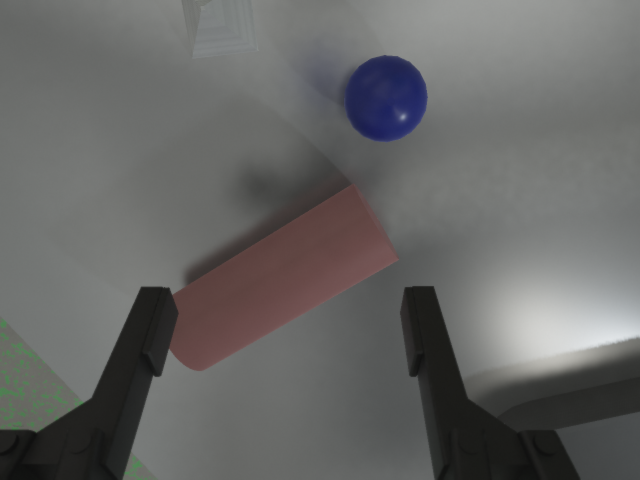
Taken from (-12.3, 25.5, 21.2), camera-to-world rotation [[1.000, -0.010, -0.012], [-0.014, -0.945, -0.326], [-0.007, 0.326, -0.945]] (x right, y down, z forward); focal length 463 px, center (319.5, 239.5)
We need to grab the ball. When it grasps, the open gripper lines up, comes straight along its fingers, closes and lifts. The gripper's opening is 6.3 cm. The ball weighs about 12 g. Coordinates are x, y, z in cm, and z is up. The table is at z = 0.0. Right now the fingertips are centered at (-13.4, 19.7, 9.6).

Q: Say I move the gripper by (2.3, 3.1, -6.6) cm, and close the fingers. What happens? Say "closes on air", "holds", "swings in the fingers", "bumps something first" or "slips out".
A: closes on air
